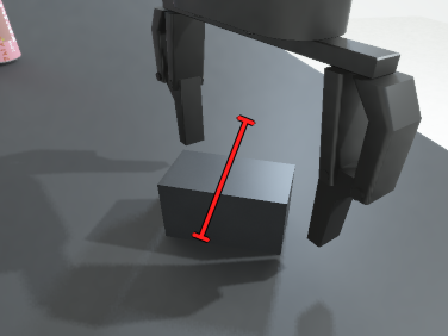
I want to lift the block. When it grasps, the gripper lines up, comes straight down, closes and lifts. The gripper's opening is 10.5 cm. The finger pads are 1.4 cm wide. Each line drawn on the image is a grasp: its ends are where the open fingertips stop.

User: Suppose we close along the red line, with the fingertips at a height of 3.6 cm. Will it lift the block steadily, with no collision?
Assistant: No.
